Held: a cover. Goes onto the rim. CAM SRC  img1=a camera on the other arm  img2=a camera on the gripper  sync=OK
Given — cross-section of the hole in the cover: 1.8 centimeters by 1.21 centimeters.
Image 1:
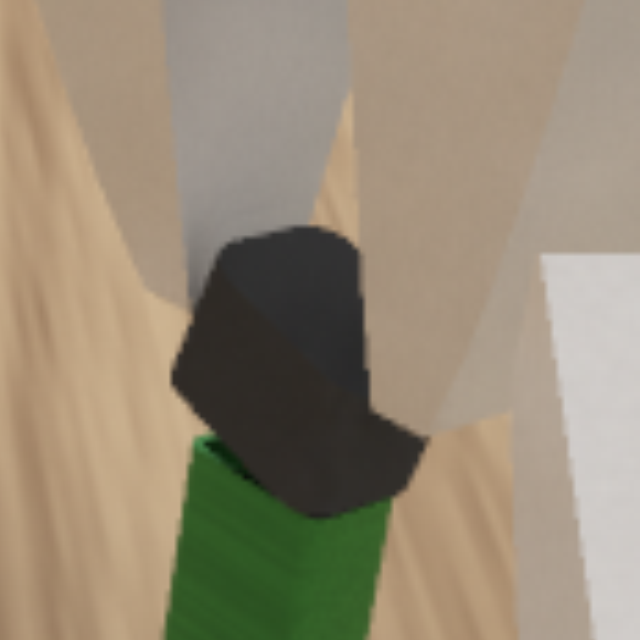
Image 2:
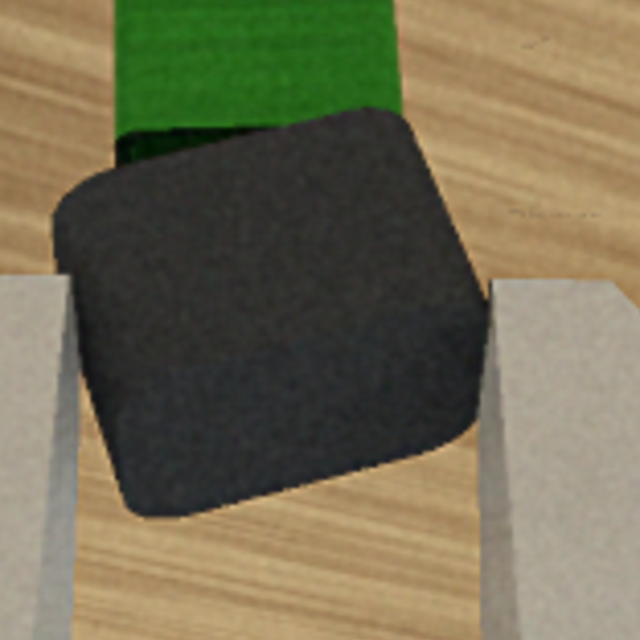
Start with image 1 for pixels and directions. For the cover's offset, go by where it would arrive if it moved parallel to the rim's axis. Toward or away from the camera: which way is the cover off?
Away from the camera
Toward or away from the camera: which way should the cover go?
Toward the camera
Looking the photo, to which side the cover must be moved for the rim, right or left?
Right
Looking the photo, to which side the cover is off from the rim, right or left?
Left
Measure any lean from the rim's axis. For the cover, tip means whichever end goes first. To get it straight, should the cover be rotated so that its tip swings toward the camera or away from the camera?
Toward the camera
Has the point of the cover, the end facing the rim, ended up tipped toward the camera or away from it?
Away from it
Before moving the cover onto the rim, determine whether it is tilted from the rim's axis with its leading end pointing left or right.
Left
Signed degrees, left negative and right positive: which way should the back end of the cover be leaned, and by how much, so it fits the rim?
-11.2°
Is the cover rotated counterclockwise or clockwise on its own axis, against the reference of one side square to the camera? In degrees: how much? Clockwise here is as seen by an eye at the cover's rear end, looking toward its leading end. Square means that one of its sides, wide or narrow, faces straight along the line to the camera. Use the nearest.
35.3° clockwise
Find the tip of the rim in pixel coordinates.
(292, 467)
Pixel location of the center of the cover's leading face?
(288, 429)
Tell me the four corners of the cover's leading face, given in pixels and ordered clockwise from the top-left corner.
(151, 371), (276, 337), (425, 488), (300, 527)
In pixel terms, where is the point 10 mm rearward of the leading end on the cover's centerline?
(326, 341)
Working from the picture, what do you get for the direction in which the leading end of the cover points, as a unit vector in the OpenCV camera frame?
[-0.25, 0.77, 0.59]
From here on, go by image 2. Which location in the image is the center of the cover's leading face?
(232, 217)
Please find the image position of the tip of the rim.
(260, 182)
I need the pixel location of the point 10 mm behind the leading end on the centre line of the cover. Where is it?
(286, 359)
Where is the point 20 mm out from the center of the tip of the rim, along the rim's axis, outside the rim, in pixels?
(274, 486)
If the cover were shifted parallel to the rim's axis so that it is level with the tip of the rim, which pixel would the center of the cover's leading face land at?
(230, 177)
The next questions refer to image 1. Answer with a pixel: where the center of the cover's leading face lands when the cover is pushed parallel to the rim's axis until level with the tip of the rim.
(283, 457)
